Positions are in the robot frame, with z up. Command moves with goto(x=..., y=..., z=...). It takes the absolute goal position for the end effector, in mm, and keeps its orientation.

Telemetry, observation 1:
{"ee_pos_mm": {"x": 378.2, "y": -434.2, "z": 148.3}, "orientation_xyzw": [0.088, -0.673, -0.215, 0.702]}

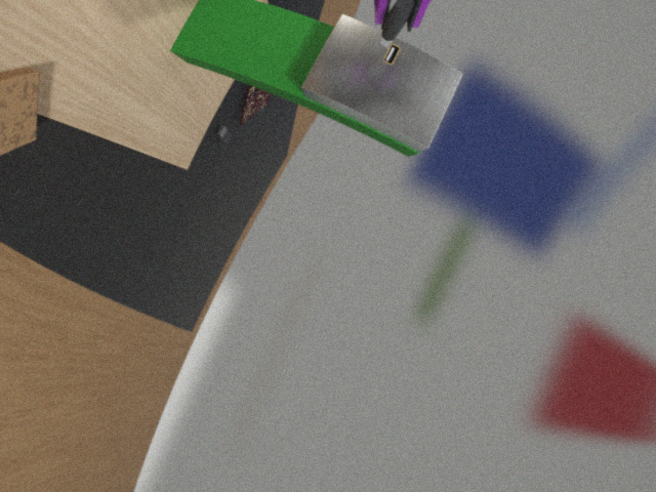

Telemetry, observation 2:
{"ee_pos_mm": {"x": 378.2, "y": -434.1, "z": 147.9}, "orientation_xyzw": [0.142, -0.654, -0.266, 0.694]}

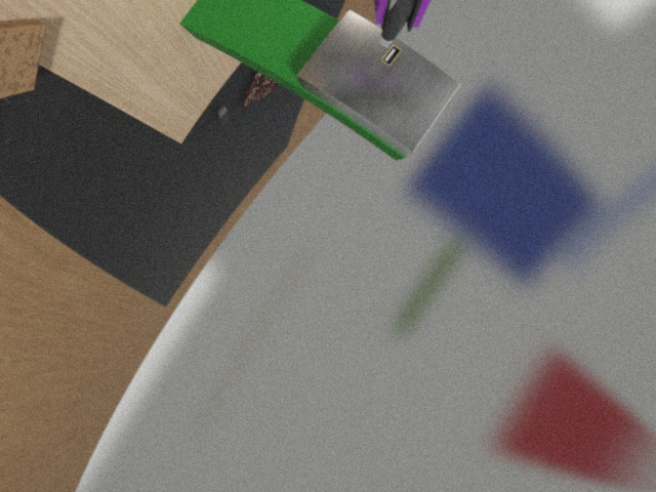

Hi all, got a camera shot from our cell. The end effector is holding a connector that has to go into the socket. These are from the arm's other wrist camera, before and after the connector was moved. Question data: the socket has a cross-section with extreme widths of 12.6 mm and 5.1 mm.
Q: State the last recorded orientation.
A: [0.142, -0.654, -0.266, 0.694]
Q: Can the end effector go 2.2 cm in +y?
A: goto(x=378.2, y=-412.1, z=147.9)
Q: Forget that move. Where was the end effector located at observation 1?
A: {"x": 378.2, "y": -434.2, "z": 148.3}
